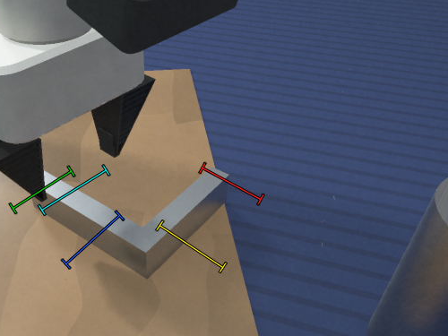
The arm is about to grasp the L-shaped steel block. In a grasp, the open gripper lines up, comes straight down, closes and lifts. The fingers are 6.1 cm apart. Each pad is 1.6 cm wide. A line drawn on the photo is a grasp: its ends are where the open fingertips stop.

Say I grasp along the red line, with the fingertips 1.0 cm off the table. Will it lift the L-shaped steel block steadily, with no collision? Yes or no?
No
